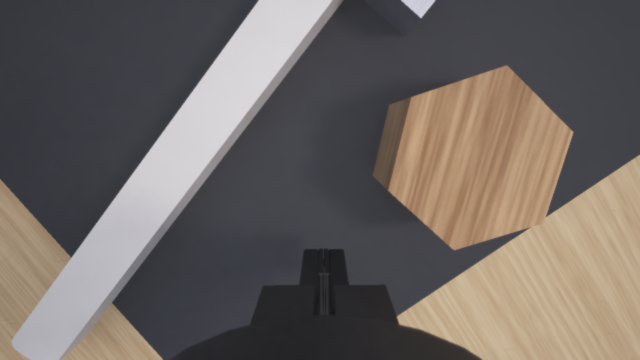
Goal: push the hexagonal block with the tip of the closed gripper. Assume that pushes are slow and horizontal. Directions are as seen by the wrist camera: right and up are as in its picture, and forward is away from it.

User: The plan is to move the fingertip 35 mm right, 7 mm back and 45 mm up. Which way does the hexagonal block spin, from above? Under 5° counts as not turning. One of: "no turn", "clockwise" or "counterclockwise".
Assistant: clockwise

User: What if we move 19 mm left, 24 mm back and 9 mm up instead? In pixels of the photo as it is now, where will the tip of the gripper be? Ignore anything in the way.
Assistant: (276, 260)

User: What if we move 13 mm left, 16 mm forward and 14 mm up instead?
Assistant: (298, 232)
